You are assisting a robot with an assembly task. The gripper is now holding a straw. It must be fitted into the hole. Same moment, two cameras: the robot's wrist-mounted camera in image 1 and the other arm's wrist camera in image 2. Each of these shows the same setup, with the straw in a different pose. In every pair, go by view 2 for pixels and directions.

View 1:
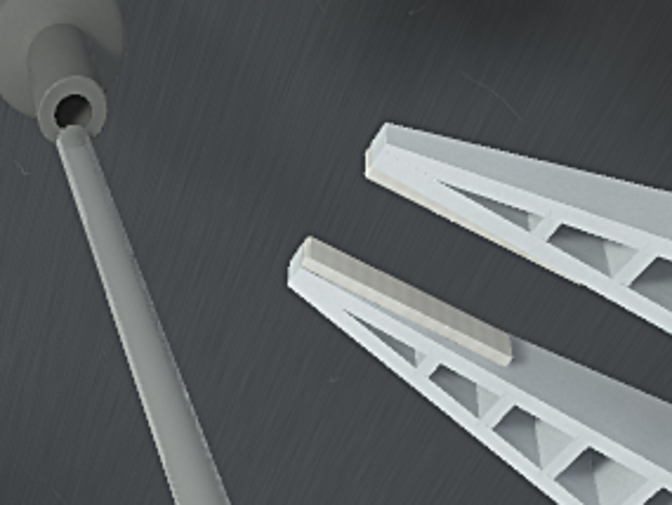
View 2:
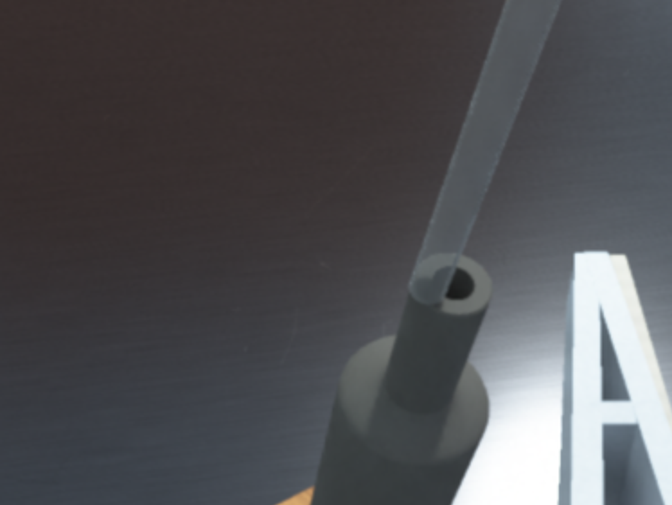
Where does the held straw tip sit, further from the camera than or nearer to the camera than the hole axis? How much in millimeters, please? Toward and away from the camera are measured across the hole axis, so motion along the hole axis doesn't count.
3.2 mm nearer

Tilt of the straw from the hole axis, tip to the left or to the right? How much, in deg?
2 deg left
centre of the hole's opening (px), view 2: (453, 283)
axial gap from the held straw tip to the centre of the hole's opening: 0.3 mm

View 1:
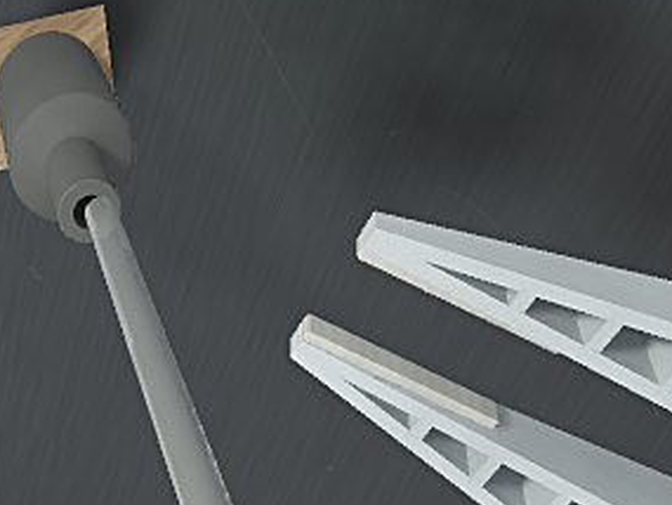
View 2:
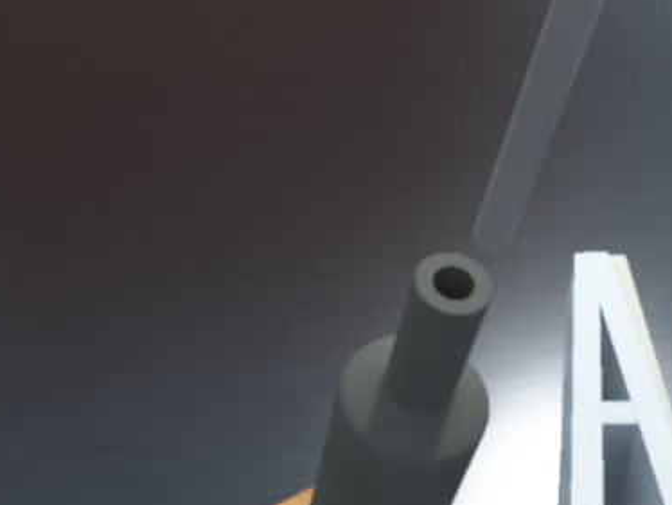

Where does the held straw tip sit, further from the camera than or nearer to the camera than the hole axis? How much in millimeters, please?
2.1 mm further

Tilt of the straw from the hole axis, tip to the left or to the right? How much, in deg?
0 deg
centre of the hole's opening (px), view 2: (453, 283)
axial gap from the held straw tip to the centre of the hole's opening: 11.4 mm
